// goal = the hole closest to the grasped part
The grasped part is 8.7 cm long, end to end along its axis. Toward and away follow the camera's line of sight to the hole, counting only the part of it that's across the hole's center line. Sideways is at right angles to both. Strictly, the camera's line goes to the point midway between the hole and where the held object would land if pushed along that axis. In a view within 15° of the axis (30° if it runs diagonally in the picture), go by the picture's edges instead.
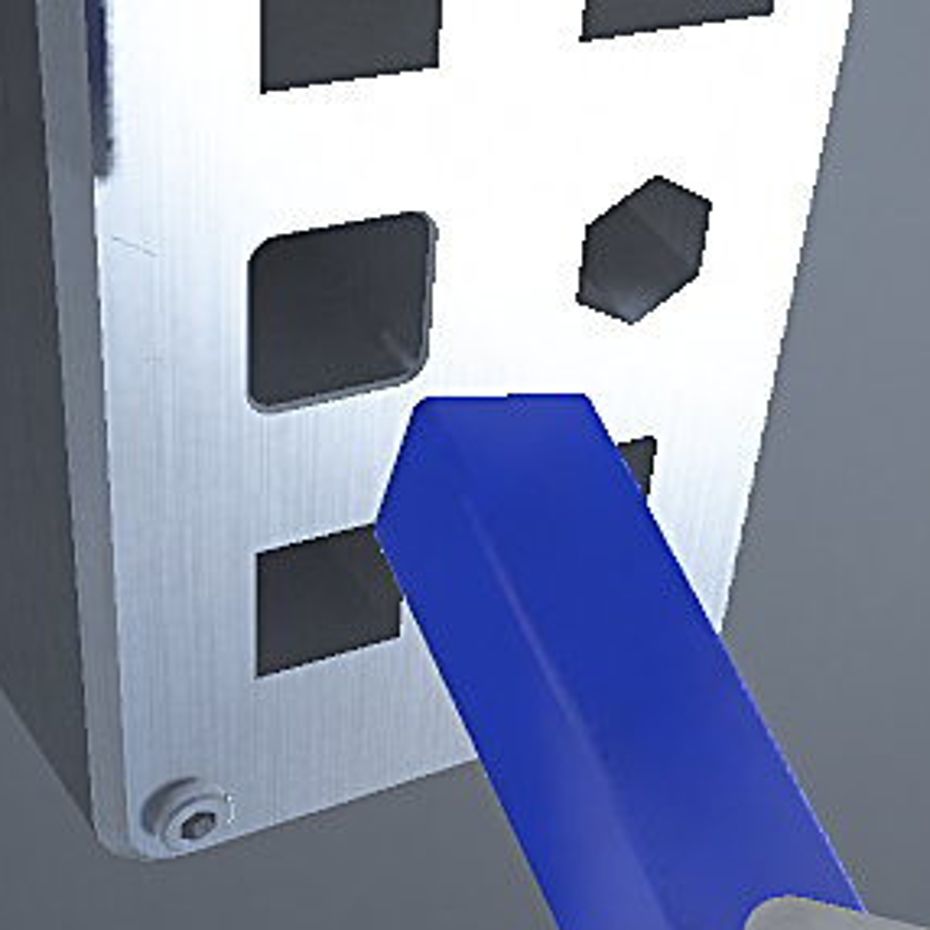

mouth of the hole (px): (342, 313)
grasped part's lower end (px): (482, 466)
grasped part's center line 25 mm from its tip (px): (690, 883)
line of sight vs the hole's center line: 43.6 deg
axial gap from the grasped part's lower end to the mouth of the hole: 20 mm

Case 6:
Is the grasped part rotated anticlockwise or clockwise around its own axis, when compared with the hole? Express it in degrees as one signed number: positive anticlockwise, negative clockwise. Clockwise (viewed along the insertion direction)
-8.1

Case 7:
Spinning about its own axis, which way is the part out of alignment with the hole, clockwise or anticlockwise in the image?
It's out clockwise.

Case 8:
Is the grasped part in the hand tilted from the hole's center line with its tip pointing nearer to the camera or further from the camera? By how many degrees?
nearer, 1.7 deg

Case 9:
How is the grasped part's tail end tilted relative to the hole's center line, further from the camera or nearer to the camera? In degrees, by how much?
further, 1.7 deg

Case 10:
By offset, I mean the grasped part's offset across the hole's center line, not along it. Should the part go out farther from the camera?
Yes

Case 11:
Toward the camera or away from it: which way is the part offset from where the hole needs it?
Toward

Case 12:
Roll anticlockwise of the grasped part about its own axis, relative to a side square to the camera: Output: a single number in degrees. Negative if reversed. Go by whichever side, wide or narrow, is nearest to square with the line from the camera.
-34.6
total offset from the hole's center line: 6 mm
